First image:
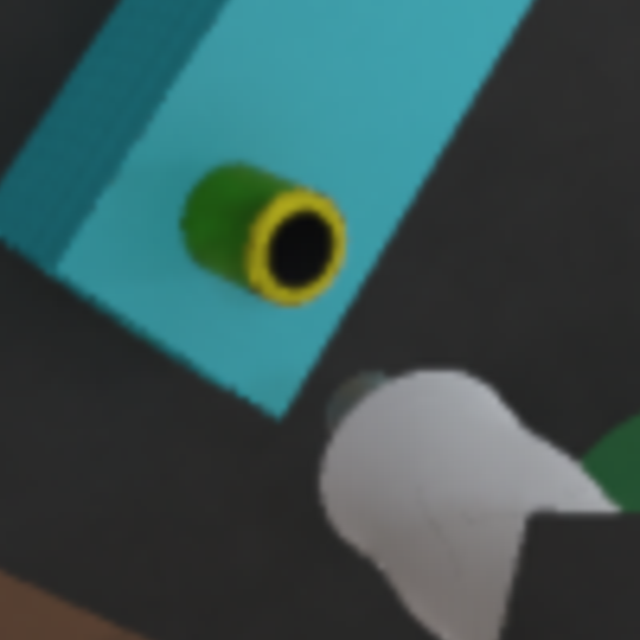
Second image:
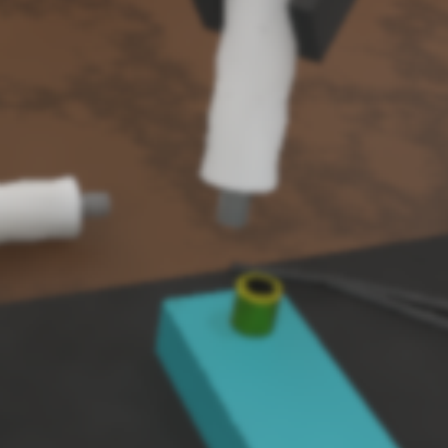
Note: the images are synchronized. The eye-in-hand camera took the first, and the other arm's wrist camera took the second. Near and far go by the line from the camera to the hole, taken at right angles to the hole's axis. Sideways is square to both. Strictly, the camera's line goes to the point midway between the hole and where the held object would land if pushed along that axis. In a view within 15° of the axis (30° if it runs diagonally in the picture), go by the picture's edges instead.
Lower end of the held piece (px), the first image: (363,409)
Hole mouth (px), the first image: (300,249)
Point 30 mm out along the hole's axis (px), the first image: (552,356)
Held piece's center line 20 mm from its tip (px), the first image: (488,533)
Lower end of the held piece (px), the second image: (231,221)
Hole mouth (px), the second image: (260,286)
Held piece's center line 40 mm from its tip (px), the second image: (260,30)
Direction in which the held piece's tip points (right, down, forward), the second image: [-0.13, 0.94, 0.32]
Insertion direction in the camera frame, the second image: [-0.12, 0.84, 0.53]
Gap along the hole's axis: 11.0 mm
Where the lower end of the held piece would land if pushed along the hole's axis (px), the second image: (223,264)
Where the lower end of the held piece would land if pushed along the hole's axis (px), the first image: (280,367)

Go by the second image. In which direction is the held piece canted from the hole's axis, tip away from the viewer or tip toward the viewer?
Toward

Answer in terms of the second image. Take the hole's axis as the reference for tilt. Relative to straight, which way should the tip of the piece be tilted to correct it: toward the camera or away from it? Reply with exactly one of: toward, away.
away

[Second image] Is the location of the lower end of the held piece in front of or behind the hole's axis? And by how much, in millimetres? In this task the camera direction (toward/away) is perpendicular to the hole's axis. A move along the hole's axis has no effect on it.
Behind, 5.3 mm

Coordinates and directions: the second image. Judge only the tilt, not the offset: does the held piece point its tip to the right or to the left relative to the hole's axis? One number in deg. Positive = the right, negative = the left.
2

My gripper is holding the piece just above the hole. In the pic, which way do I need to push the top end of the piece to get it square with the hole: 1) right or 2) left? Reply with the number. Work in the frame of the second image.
1

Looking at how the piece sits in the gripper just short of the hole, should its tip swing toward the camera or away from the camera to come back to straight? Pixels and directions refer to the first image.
Its tip should swing 7° toward the camera.

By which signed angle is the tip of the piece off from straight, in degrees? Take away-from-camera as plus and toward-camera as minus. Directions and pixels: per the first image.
+7°
